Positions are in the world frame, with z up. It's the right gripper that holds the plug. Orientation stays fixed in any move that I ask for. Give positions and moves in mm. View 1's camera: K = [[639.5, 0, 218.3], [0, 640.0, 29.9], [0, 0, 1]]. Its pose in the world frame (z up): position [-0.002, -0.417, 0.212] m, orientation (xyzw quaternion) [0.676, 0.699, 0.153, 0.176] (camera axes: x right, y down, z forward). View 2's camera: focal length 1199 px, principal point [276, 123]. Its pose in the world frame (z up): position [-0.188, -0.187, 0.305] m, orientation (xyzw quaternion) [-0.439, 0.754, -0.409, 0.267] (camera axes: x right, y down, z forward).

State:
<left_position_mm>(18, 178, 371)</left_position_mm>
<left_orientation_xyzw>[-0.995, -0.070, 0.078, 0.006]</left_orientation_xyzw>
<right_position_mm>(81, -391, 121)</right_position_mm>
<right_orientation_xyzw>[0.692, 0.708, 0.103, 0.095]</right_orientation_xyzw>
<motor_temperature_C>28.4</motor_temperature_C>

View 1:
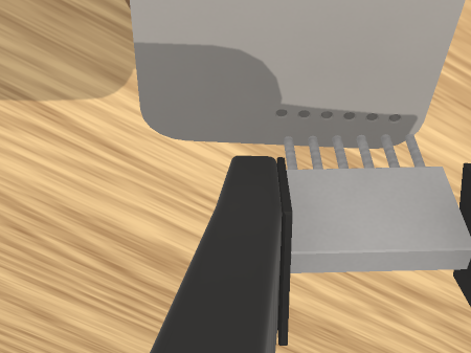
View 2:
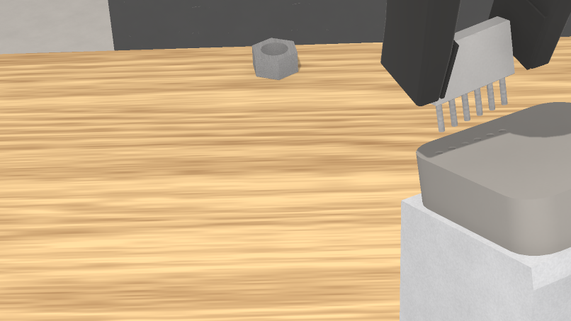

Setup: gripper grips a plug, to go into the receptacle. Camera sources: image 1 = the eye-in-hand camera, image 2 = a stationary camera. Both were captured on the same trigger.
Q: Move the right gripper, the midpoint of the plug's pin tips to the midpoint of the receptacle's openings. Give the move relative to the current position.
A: (2, -1, -10)
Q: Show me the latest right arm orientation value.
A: [0.692, 0.708, 0.103, 0.095]
